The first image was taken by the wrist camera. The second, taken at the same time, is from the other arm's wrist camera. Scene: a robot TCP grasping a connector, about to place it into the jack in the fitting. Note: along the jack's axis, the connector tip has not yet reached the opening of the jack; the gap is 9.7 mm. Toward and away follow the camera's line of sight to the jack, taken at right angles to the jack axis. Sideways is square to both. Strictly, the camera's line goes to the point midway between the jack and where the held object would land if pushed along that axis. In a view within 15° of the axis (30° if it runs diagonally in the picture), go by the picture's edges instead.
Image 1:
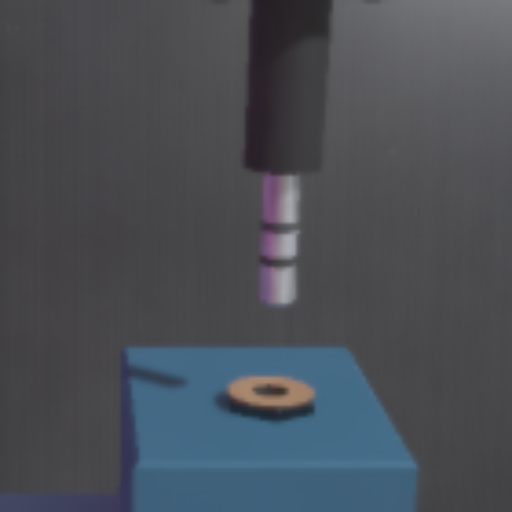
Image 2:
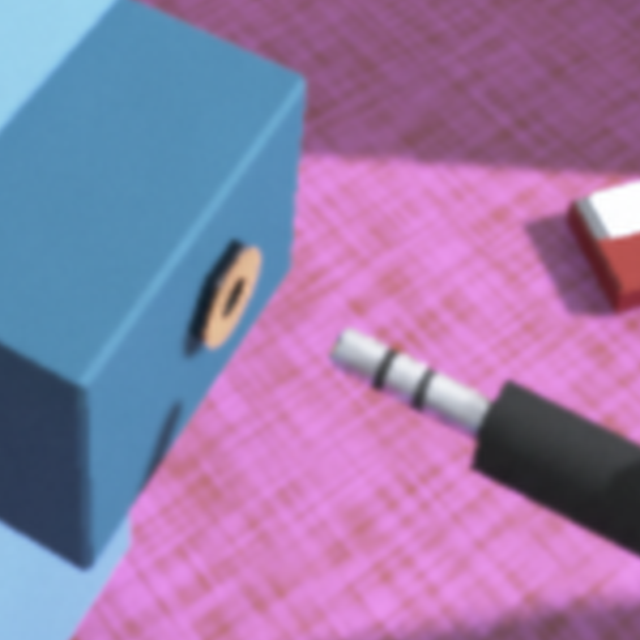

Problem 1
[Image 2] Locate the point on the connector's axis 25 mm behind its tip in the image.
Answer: (619, 489)
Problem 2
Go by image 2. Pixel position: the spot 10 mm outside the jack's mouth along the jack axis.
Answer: (337, 351)
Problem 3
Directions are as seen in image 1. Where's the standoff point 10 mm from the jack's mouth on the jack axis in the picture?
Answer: (275, 299)
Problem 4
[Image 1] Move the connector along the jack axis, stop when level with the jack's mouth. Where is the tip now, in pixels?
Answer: (271, 392)
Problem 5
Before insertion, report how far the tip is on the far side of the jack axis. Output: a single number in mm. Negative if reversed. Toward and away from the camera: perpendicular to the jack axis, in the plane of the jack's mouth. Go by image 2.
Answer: 0
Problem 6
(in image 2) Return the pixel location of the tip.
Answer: (336, 345)
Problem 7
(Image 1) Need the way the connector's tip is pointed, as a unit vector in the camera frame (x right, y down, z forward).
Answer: [0.00, 0.94, 0.33]
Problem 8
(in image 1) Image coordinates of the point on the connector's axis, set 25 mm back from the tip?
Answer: (288, 52)
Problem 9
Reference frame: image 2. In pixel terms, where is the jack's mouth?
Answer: (233, 297)
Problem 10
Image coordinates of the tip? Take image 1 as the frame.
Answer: (275, 303)
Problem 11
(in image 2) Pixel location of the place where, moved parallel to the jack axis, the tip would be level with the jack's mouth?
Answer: (236, 293)
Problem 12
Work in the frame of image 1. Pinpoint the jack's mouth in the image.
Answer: (270, 391)
